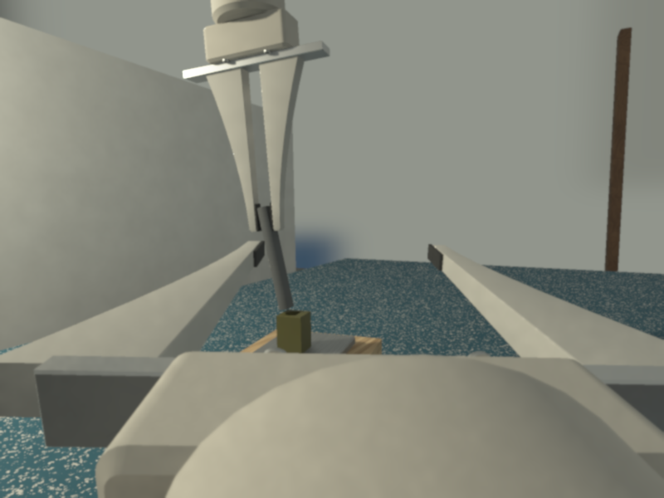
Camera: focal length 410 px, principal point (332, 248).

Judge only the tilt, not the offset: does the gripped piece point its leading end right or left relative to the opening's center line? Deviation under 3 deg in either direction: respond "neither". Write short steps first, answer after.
Leading end at (287, 308)
50 mm back along its center line: (273, 244)
If it were straight, that would be at (285, 242)
The difference has a component of 12.3 px left
At about 1.33 px/mm, that's 12.3 / 1.33 = 9.2 mm
Its top leans asin(9.2 / 50) = 11° that way, so its leading end points right
Final answer: Right
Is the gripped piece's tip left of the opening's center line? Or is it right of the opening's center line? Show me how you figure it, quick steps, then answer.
Leading end at (287, 308), opening at (293, 313)
Gap along the axis ≈ 2.4 mm
Pushed straight in, it lands at (287, 311)
Its miss has a component of 6.7 px left
Scale that way ≈ 1.33 px/mm
Offset = 6.7 / 1.33 = 5.0 mm
Final answer: Left
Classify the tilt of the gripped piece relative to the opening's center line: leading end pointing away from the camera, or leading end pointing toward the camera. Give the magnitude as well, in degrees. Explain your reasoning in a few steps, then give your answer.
If it were straight, the gripped piece would be seen about 76° from end-on
It's seen about 82° from end-on
Its top leans 82 - 76 = 6° away from the camera, so its leading end points toward the camera
Final answer: Toward, 6 deg
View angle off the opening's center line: 75 deg
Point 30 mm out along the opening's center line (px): (292, 273)
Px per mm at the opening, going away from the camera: 0.3
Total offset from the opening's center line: 8.7 mm
